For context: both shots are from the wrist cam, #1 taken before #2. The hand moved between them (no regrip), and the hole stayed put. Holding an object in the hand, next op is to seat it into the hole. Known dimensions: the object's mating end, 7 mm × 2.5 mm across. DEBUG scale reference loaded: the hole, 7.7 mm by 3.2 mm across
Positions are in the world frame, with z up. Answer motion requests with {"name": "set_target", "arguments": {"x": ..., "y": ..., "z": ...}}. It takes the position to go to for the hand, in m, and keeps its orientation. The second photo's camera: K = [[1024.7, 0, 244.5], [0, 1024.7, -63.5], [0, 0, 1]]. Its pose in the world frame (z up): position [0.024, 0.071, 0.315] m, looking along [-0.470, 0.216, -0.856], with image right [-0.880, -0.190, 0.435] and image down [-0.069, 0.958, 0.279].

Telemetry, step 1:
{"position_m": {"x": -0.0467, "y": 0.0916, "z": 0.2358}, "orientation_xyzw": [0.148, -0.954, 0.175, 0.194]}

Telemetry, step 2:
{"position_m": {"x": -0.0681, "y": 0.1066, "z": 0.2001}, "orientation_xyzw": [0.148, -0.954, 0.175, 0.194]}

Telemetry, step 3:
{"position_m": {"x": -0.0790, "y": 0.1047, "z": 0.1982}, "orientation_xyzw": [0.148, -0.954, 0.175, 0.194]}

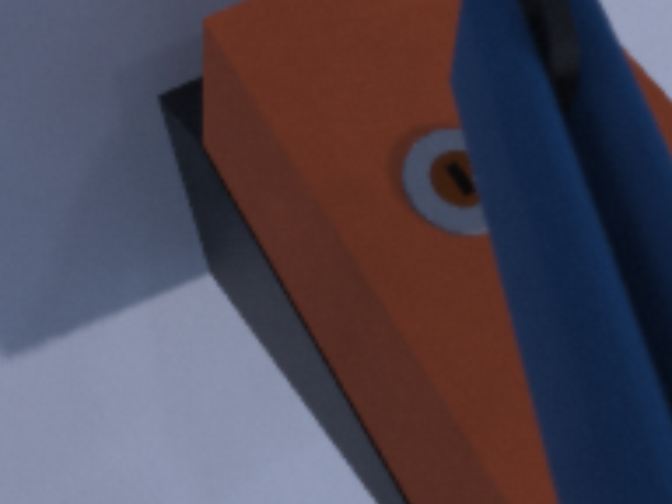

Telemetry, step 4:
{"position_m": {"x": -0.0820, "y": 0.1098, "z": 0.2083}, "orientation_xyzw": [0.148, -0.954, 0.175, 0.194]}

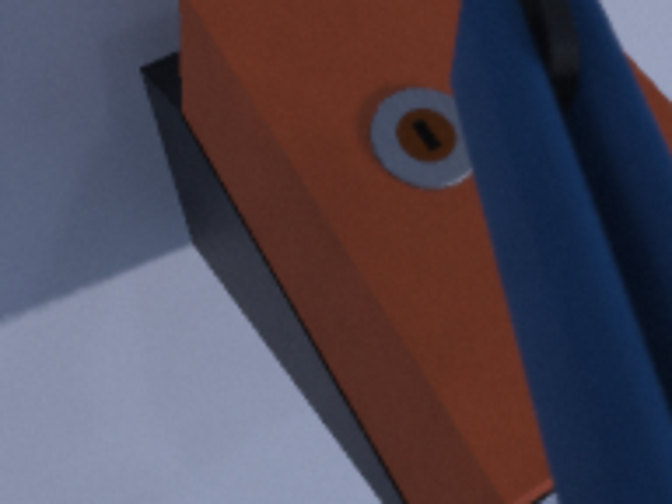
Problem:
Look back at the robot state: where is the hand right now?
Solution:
{"x": -0.0820, "y": 0.1098, "z": 0.2083}
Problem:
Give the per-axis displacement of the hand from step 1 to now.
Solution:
{"x": -0.0353, "y": 0.0182, "z": -0.0275}
